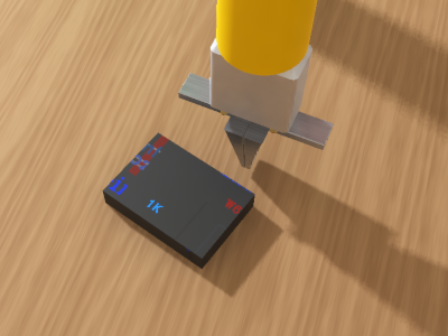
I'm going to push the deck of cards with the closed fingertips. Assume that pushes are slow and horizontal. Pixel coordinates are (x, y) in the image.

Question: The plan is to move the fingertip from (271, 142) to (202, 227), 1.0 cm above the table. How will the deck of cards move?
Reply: It slides, and turns clockwise by about 45° (seen from above).
